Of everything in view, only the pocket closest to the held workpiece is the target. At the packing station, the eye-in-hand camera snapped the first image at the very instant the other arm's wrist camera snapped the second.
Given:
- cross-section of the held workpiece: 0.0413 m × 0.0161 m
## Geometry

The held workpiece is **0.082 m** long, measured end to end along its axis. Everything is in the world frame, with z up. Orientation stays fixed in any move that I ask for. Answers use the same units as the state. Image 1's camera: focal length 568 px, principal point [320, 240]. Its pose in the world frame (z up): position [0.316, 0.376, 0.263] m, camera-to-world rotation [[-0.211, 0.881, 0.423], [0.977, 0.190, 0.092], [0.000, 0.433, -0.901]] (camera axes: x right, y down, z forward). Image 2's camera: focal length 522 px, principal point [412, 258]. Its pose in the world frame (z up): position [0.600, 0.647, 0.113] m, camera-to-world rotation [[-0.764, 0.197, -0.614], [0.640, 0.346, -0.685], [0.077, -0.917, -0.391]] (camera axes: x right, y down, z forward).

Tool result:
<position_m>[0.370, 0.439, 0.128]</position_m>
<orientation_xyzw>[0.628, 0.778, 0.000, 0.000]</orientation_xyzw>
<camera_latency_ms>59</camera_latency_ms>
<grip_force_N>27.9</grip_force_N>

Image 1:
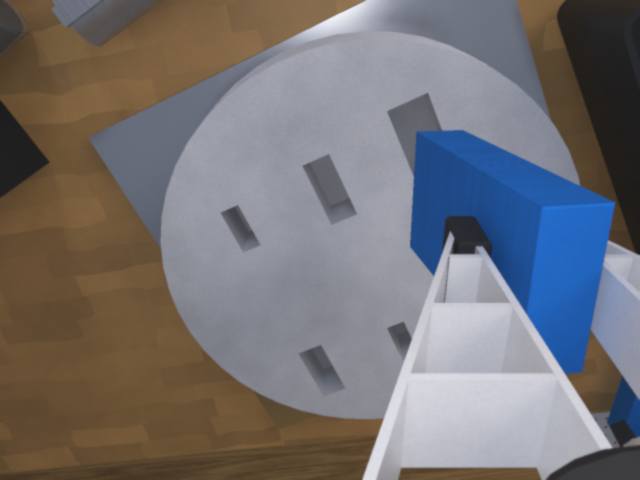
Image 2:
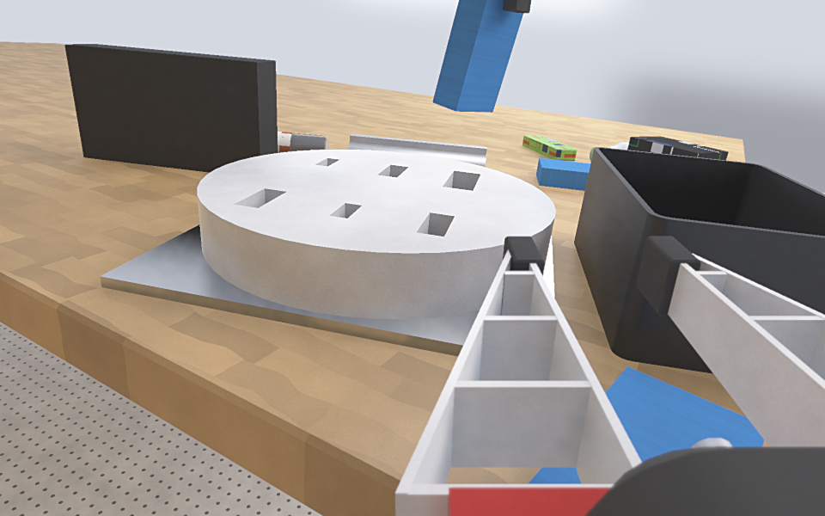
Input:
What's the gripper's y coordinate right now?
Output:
0.439

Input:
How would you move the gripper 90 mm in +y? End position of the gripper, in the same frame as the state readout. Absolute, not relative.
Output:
[0.370, 0.529, 0.128]
